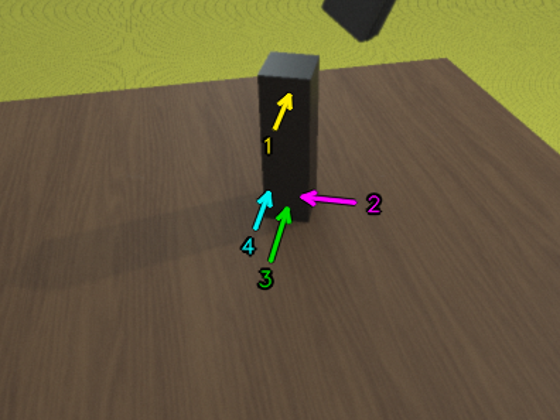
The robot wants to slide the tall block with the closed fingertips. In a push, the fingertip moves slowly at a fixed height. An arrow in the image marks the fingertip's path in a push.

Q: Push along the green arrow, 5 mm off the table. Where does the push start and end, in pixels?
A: From (270, 260) to (287, 209)

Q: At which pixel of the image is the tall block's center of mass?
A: (290, 140)

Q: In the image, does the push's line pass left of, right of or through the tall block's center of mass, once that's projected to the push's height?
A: Through it

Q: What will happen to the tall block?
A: It slides along with almost no turn.
